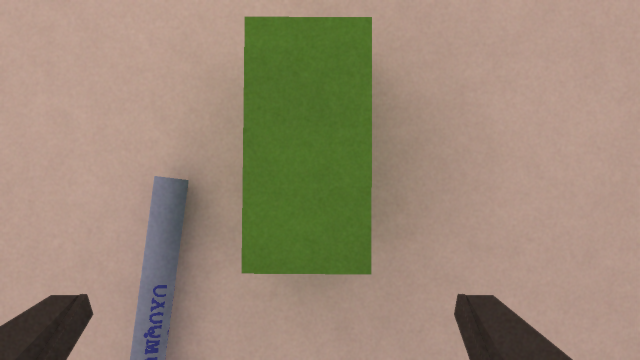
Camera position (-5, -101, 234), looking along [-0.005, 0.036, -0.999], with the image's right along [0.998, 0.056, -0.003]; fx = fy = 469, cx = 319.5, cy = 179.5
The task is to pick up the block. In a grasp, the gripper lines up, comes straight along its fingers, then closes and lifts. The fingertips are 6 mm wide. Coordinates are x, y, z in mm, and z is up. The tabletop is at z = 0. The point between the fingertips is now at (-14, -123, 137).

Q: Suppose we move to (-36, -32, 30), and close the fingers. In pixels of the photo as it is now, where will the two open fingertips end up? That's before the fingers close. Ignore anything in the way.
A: (174, 36) and (344, 36)

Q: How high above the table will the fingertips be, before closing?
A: 30 mm

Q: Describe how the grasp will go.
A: A finger hits the block on the way in.

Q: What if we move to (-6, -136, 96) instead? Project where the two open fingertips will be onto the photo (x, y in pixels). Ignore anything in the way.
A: (181, 318) and (439, 318)

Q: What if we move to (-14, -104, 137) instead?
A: (98, 211) and (459, 211)

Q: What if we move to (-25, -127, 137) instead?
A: (33, 320) and (397, 320)

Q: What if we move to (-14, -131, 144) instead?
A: (68, 352) and (465, 352)
